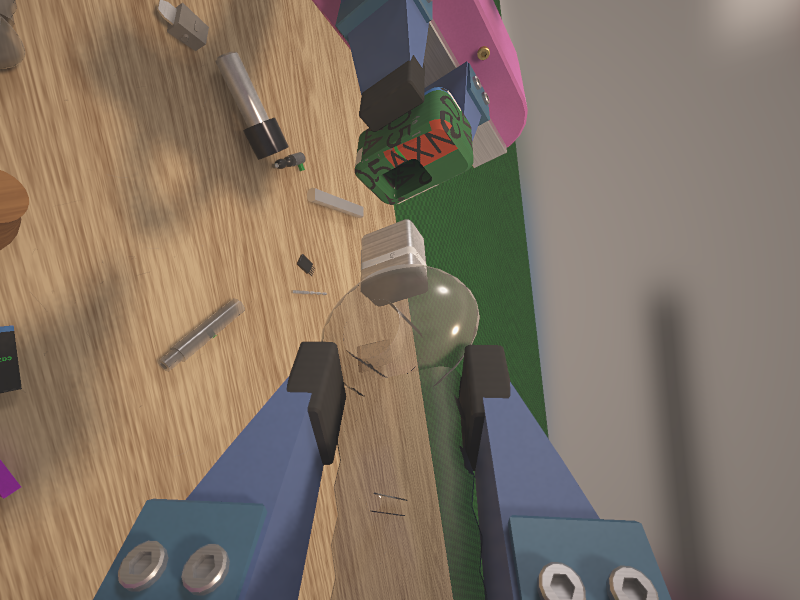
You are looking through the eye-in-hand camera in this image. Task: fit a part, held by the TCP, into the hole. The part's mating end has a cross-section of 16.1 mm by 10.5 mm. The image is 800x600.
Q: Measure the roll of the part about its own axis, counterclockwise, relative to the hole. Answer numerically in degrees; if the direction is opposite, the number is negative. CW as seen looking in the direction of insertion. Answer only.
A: -9
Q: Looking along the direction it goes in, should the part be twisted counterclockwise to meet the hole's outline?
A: Yes.
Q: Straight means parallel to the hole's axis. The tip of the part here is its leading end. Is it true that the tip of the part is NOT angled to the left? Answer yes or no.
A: no
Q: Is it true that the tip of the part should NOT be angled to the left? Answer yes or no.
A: yes
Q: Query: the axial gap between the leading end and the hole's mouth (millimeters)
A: 24.9 mm
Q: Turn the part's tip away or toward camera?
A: toward
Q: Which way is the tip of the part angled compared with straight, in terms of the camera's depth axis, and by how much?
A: Away from the camera, 4°
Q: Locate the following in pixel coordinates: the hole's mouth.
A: [403, 180]
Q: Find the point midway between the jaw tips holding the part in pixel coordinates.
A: [401, 372]
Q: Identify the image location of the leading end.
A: [392, 237]
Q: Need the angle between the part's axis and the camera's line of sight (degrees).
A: 48 deg
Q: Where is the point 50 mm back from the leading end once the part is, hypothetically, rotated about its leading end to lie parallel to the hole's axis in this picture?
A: [381, 411]
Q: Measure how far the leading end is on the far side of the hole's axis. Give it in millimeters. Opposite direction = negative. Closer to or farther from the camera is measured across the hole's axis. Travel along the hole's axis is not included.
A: -1.4
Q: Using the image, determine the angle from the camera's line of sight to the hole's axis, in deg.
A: 44 deg
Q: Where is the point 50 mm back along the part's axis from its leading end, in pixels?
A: [399, 407]
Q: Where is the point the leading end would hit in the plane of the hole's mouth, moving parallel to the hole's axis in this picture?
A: [396, 176]
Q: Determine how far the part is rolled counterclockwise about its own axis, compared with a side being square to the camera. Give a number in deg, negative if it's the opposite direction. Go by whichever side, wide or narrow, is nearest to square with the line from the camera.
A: 26
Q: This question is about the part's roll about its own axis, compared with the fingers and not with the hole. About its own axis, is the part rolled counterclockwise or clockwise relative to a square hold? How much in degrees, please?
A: Counterclockwise, 24 deg
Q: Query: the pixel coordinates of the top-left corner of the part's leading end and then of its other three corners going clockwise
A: [360, 236], [408, 217], [423, 239], [378, 255]
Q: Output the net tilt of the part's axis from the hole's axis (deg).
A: 6 deg
